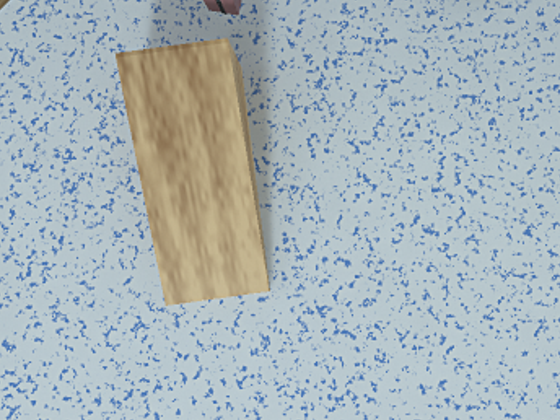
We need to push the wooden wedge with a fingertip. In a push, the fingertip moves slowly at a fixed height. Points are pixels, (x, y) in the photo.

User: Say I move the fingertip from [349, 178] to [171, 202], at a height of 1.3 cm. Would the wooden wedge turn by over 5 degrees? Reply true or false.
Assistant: true

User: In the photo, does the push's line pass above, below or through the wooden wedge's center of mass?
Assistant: Below it

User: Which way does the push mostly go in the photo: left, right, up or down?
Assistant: left
